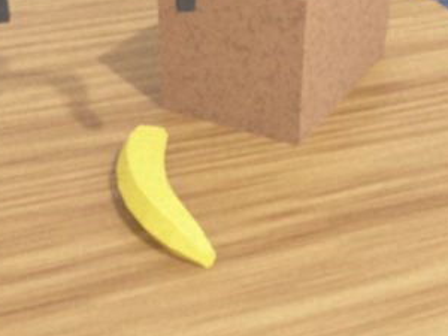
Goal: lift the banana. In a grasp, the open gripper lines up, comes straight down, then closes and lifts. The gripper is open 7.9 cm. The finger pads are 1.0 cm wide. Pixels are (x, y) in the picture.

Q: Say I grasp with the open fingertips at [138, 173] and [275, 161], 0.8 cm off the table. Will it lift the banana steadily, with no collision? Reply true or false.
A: false
